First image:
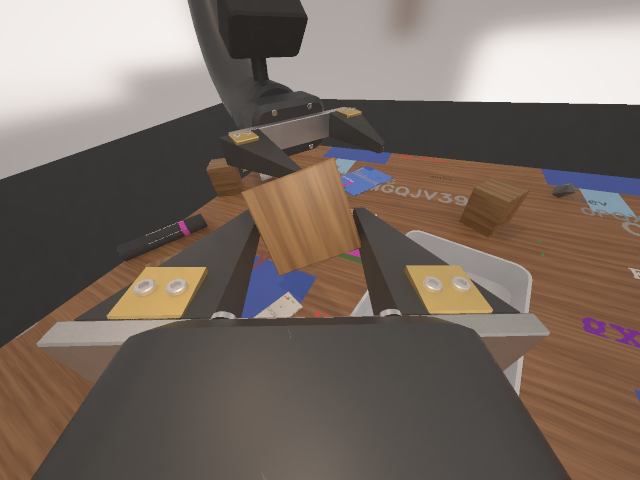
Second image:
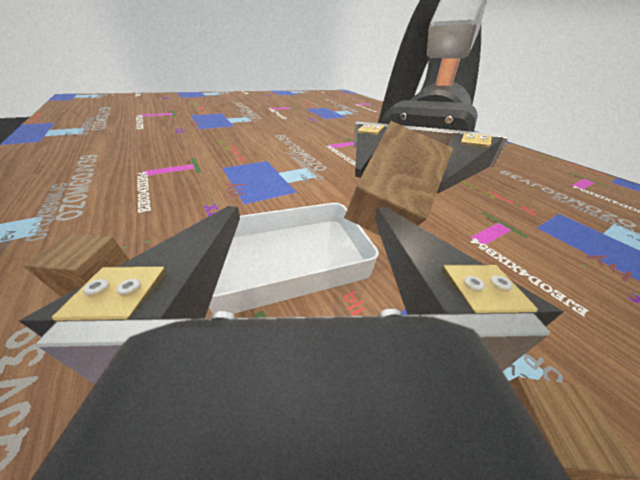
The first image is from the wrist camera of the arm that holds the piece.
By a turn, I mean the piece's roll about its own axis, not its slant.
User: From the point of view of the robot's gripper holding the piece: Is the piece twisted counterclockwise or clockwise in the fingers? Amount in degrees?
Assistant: counterclockwise, 20.5°
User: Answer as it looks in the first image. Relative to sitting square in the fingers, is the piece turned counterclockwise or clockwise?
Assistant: counterclockwise
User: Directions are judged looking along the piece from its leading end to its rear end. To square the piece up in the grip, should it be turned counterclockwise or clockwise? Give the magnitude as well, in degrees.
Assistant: counterclockwise, 20.5°
